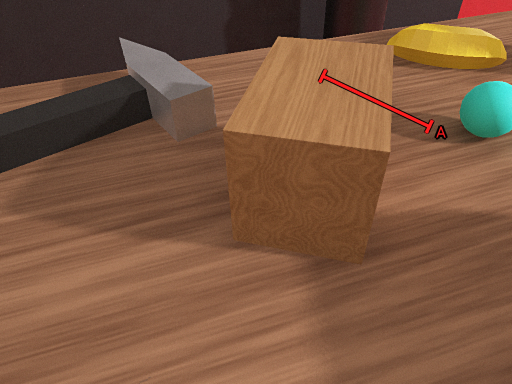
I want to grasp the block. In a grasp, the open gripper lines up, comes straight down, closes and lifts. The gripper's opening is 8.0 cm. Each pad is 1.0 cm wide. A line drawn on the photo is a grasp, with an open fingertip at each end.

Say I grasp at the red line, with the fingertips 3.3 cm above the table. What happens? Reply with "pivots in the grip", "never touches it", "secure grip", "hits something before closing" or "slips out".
slips out
